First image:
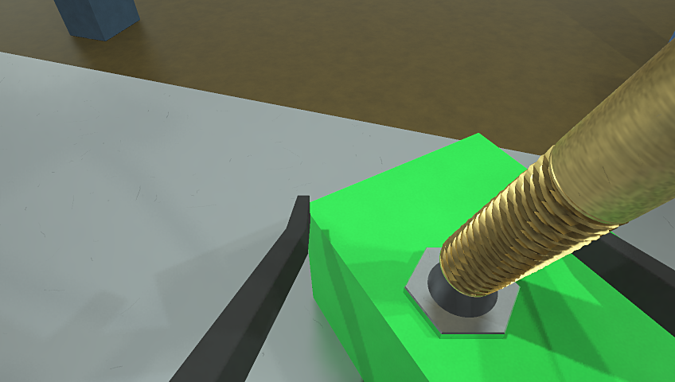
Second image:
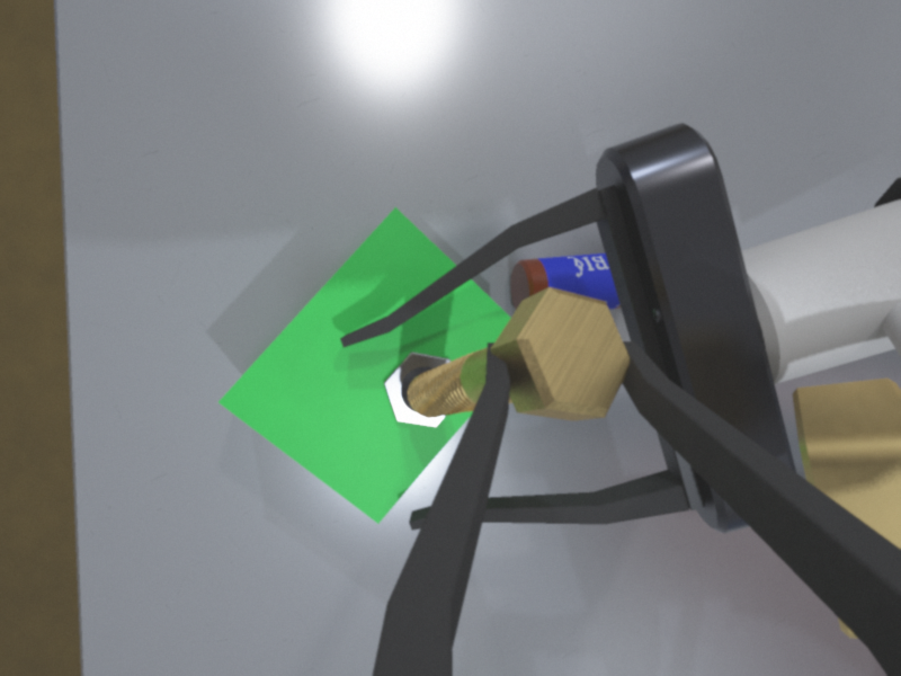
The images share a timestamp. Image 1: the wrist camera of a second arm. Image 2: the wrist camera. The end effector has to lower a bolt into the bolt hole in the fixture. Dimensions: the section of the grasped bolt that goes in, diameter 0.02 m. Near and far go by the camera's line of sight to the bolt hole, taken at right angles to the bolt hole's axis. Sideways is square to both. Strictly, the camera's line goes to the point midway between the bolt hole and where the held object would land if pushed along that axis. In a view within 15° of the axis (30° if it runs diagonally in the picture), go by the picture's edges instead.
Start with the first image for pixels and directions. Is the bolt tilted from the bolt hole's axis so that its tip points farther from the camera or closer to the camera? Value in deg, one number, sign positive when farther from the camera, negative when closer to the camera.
10
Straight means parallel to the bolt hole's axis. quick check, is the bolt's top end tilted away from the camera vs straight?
no
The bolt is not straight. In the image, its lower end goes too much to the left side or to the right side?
left
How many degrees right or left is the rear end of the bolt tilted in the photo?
19° right.
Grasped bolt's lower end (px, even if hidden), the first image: (469, 265)
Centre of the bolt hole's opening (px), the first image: (462, 286)
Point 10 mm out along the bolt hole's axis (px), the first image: (468, 267)
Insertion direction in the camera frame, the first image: [0.02, 0.71, 0.70]
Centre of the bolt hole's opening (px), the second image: (424, 390)
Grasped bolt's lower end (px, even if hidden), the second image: (428, 395)
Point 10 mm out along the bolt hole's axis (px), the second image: (428, 394)
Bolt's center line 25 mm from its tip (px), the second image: (453, 388)
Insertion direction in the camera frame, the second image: [-0.23, -0.09, 0.97]
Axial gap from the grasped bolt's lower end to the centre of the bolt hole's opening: 11 mm
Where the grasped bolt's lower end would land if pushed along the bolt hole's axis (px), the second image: (424, 390)
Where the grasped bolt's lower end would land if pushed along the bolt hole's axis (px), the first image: (462, 286)
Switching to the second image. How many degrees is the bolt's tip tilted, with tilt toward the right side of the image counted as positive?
-12°
